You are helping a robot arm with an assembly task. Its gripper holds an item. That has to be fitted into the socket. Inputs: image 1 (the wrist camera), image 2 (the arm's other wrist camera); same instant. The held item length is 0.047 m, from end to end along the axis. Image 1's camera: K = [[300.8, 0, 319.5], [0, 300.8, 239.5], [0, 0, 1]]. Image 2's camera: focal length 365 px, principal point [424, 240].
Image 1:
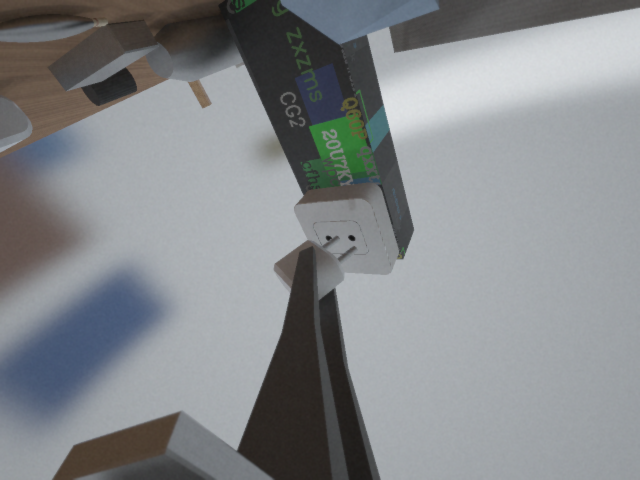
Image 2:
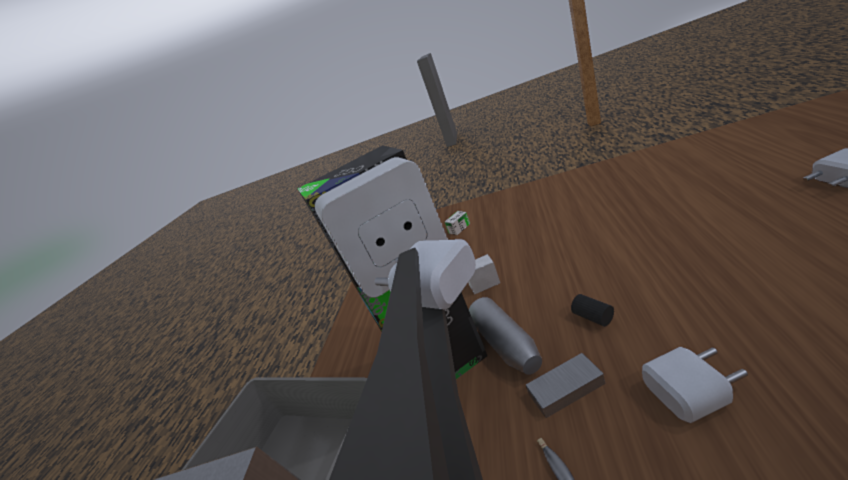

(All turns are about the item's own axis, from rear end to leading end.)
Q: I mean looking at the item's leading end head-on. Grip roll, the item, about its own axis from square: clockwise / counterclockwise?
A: counterclockwise

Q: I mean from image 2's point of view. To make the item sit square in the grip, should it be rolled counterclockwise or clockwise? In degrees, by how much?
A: counterclockwise, 7.6°

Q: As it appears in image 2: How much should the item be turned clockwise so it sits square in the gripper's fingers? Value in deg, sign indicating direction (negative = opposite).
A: -7.6
